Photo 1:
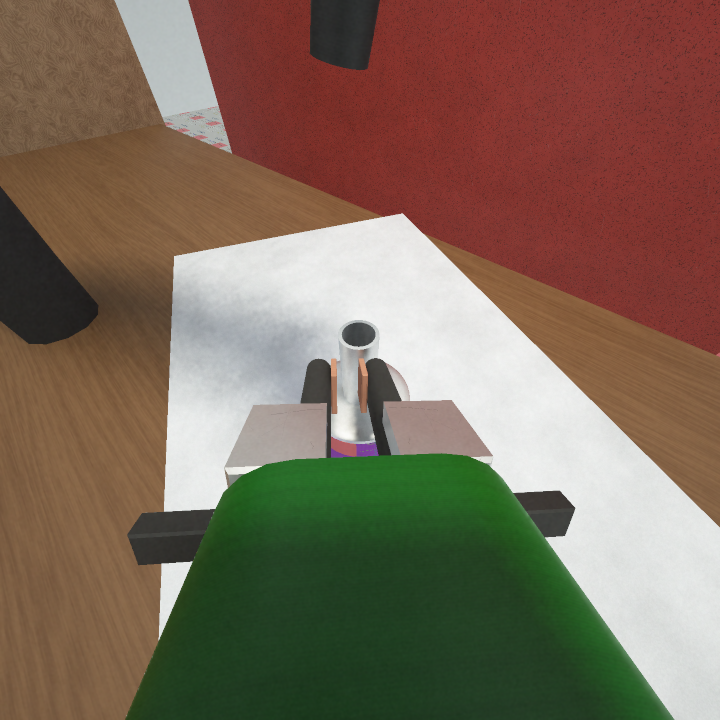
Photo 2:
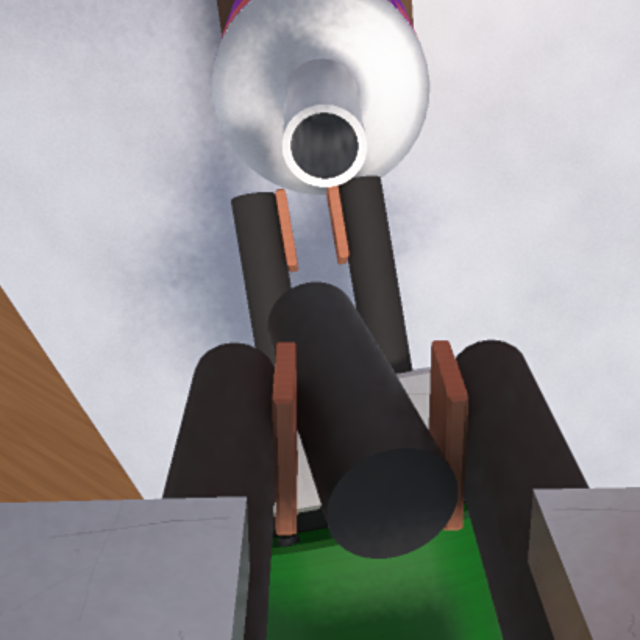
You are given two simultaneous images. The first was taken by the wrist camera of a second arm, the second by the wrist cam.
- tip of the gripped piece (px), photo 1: x=339, y=59
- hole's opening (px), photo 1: x=358, y=334
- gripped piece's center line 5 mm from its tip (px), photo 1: x=342, y=28
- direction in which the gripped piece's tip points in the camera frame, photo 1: [-0.19, 0.59, 0.79]
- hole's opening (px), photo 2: x=324, y=146
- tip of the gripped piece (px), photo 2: x=311, y=322
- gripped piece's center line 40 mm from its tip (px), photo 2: x=381, y=477
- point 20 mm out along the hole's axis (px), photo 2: x=326, y=174
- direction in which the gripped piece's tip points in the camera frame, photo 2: [-0.28, -0.48, 0.83]
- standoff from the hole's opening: 8.92 cm
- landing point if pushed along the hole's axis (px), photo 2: x=310, y=147
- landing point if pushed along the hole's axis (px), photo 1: x=351, y=334
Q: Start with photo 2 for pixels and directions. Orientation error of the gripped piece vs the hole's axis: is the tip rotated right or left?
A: left
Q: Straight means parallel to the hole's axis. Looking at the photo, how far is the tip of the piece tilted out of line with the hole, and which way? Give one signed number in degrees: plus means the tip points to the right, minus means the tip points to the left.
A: -12°
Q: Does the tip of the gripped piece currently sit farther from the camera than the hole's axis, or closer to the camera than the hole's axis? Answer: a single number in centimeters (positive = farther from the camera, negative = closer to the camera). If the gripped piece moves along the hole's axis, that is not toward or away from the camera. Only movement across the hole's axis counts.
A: 0.03
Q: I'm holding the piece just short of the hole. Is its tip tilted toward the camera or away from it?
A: Toward the camera.
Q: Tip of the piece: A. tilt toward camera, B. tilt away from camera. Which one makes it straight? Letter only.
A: B
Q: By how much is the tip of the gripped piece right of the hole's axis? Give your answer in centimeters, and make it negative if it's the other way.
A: -0.33
